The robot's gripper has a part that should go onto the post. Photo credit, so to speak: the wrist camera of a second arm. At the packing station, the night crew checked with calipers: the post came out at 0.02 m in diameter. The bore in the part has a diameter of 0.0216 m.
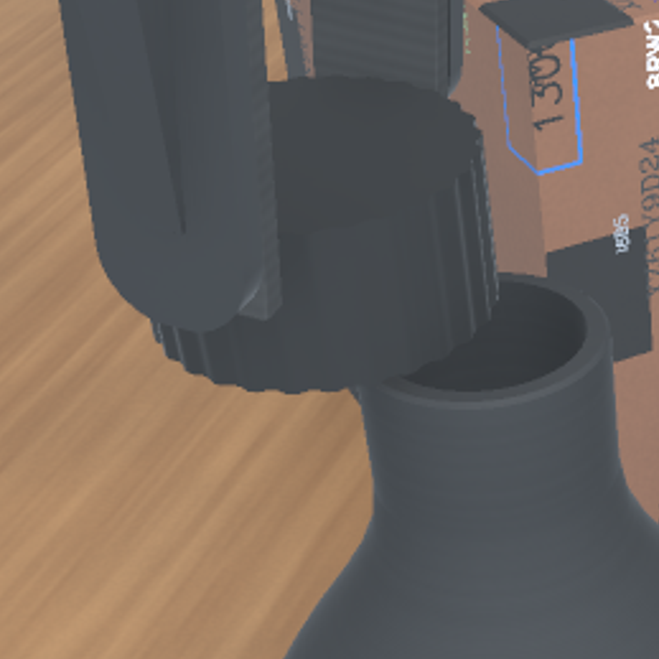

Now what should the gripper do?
Shift the part 11.3 mm to the right and 5.5 mm toward the viewer. Then push it straight on.
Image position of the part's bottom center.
(328, 300)
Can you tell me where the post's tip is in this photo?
(482, 333)
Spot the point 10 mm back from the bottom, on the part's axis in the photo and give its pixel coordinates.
(309, 187)
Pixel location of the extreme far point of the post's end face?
(469, 273)
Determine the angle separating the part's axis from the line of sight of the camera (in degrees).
60.2 deg
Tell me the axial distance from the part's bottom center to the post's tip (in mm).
1.4 mm
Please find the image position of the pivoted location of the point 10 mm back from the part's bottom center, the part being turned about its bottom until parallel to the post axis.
(309, 187)
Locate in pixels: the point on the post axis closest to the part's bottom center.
(480, 318)
